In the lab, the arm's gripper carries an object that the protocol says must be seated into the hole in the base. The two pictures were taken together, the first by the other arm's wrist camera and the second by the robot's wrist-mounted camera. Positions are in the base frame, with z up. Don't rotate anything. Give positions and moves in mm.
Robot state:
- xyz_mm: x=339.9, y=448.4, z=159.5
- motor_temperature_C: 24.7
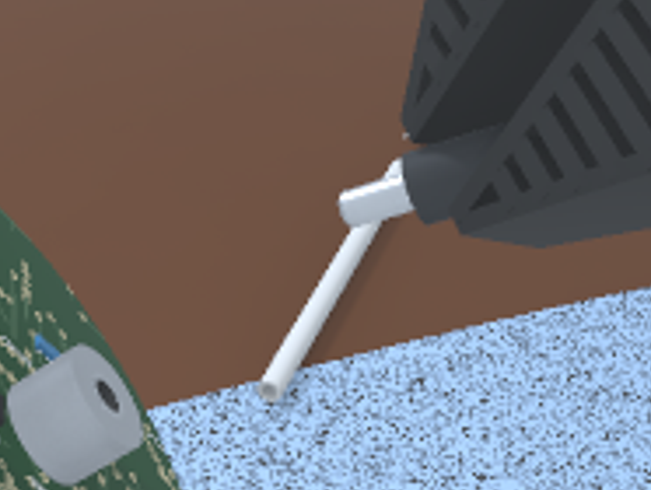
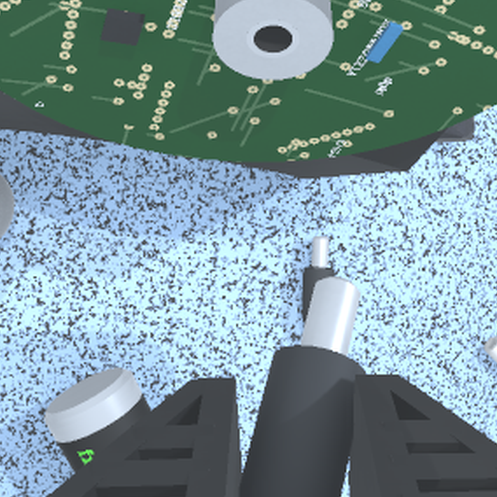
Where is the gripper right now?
x=339.9, y=448.4, z=159.5

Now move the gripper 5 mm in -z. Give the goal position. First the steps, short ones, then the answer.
Now at x=339.9, y=448.4, z=159.5
Move by x=0.0, y=0.0, z=-5.0
x: 339.9 + 0.0 = 339.9
y: 448.4 + 0.0 = 448.4
z: 159.5 - 5.0 = 154.5
Answer: x=339.9, y=448.4, z=154.5

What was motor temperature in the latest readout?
24.7 C
